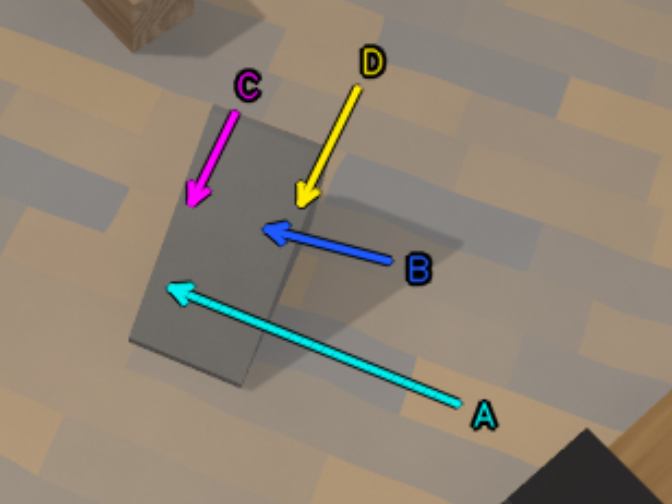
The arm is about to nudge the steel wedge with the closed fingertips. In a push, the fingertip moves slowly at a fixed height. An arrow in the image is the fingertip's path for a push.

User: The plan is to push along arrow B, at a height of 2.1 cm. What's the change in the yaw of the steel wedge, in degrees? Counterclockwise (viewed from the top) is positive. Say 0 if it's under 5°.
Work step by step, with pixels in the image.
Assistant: The push goes from [389, 260] to [267, 229].
In the image, it goes mostly left.
The center of mass is at [236, 234]. Projected to the push's height, it's at [238, 221].
The push's line passes through the center of mass.
Pushing left, through the center of mass, slides it with almost no turn.
Answer: 0
